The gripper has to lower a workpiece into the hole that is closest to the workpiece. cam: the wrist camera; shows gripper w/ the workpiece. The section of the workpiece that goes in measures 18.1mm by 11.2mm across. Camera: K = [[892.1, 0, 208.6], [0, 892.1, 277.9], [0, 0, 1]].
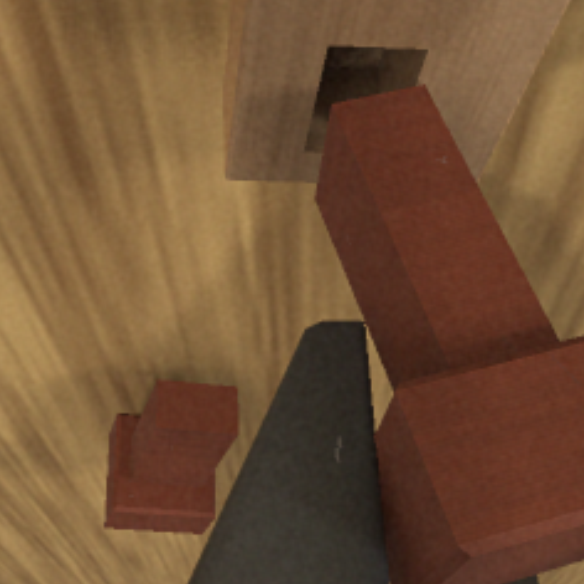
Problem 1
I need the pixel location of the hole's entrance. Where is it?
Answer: (361, 104)
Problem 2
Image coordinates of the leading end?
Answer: (366, 145)
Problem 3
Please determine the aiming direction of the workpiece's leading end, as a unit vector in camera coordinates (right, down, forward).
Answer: [-0.26, -0.83, 0.49]
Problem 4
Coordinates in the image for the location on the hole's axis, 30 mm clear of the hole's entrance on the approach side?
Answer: (390, 318)
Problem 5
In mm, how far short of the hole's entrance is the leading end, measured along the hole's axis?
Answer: 4.2 mm
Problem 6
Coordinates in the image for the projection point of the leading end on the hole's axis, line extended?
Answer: (365, 130)
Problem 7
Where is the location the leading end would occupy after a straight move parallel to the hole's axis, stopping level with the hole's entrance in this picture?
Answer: (362, 119)
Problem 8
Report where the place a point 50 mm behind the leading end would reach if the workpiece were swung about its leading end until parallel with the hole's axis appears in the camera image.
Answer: (422, 562)
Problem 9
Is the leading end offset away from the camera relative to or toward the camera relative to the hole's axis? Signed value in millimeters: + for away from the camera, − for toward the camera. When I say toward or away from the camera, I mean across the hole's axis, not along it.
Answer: 2.6
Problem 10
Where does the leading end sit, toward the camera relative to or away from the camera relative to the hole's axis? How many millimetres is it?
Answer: Away, 2.6 mm
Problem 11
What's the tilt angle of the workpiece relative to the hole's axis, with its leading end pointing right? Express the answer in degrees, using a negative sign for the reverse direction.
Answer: -14
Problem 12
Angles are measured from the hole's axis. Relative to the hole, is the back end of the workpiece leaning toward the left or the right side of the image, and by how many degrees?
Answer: Toward the right side, 14 degrees
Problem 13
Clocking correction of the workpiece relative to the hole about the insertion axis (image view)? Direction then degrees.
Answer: CW 3 deg
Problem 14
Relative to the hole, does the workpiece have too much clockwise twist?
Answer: No.
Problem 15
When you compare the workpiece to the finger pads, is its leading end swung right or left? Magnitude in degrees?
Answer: Left, 15°
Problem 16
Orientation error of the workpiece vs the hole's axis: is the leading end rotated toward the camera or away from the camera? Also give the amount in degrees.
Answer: Toward, 5°
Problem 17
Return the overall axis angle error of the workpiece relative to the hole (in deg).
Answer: 15°
